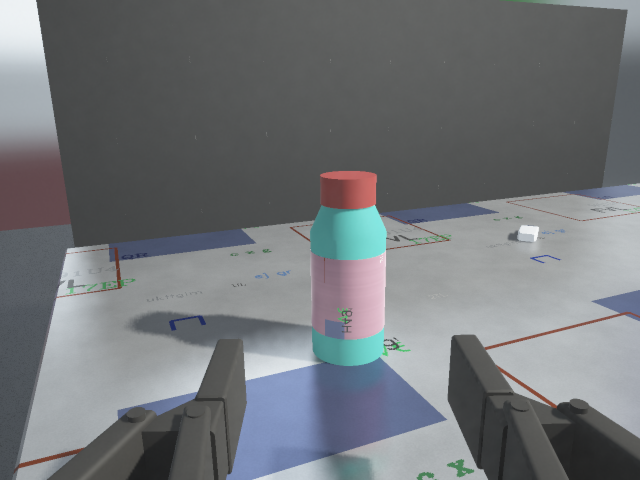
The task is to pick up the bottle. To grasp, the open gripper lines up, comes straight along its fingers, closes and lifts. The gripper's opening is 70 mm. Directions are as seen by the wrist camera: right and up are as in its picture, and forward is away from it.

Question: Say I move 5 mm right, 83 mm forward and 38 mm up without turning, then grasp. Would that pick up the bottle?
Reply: Yes.
